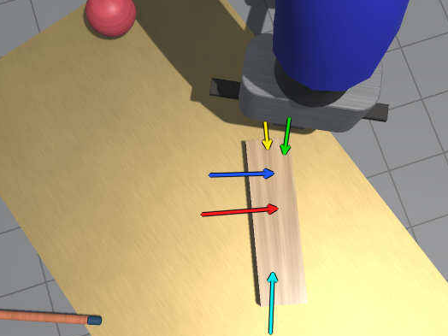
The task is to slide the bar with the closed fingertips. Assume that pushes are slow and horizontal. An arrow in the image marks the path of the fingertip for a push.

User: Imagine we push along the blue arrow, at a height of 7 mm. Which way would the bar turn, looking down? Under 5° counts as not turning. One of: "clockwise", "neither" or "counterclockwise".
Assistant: clockwise
